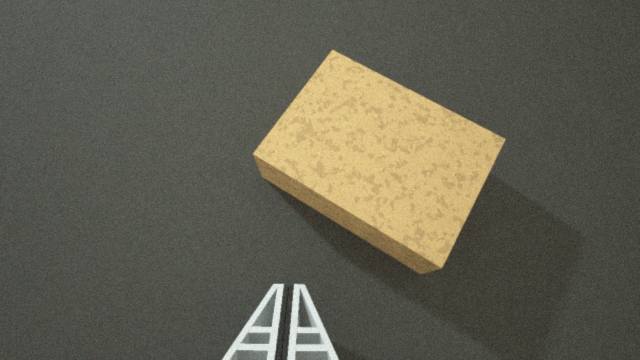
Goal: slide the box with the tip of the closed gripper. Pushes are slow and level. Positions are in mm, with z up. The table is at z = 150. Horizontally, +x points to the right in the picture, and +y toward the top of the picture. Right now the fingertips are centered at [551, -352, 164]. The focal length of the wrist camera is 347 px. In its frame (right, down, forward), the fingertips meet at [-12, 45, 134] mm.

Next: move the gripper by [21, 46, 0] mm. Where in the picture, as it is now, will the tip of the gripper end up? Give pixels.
[341, 184]

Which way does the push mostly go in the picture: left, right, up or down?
up

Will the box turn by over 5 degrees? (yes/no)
yes
